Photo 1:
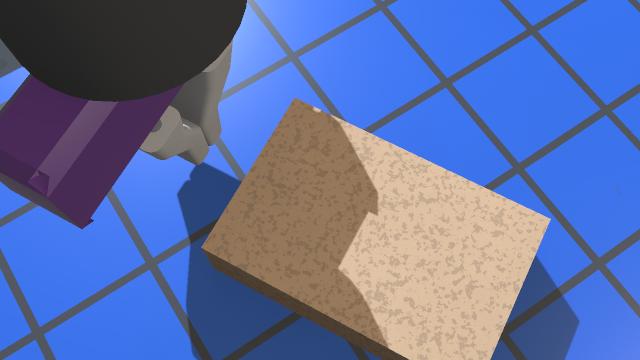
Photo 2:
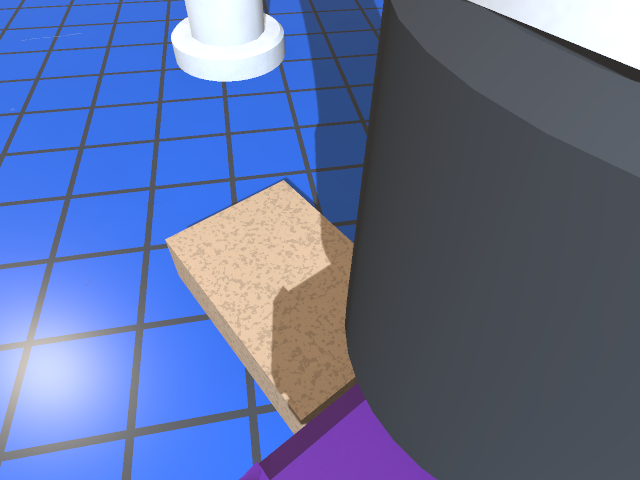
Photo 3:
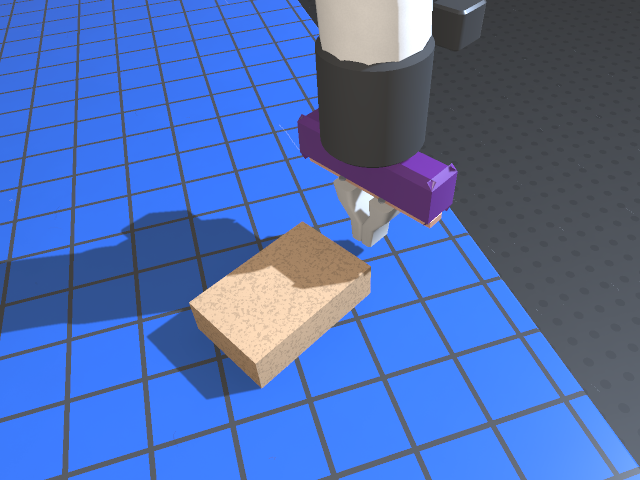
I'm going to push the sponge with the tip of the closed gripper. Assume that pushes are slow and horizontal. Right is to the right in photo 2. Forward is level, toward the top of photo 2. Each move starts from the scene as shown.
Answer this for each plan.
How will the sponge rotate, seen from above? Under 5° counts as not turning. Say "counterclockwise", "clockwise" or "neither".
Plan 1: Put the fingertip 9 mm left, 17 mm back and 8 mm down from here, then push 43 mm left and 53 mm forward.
clockwise
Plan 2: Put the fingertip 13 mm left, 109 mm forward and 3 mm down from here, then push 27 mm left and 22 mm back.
counterclockwise
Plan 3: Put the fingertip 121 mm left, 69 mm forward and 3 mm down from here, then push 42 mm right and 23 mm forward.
clockwise
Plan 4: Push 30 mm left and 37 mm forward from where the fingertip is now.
neither
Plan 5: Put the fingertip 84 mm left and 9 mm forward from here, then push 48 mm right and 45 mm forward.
counterclockwise
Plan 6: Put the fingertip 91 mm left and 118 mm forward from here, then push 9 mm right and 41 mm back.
counterclockwise
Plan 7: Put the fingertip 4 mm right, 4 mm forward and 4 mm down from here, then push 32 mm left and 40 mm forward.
neither
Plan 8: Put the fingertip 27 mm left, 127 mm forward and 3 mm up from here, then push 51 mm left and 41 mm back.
counterclockwise
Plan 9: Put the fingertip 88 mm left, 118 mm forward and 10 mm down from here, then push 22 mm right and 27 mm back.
neither
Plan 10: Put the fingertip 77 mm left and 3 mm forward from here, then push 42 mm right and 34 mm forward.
counterclockwise
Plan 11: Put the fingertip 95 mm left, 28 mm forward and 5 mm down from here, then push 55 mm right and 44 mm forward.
neither
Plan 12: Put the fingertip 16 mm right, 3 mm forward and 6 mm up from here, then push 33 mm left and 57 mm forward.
counterclockwise
